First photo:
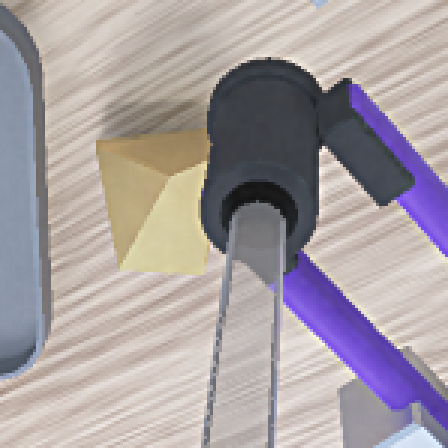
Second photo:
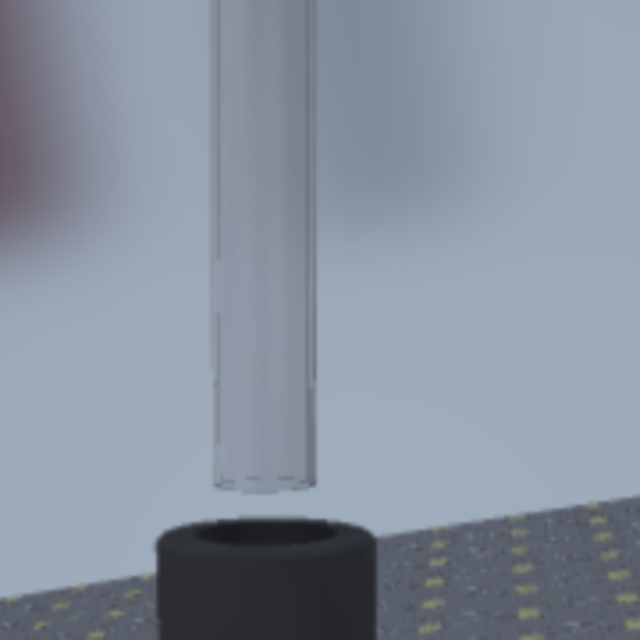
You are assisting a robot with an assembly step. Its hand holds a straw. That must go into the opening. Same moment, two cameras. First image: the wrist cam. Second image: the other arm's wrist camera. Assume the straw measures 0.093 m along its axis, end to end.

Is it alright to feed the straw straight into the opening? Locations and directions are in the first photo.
Yes. It's lined up and straight, so guide it straight in.
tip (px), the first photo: [257, 227]
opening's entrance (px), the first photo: [258, 215]
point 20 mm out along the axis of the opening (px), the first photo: [252, 288]
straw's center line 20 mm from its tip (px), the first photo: [250, 303]
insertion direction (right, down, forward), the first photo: [0.01, -0.55, 0.84]
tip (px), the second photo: [265, 484]
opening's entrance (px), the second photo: [265, 533]
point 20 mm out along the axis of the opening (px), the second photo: [263, 254]
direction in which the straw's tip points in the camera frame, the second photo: [0.00, 0.97, 0.23]
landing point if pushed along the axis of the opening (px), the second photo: [265, 533]
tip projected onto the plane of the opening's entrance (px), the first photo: [258, 215]
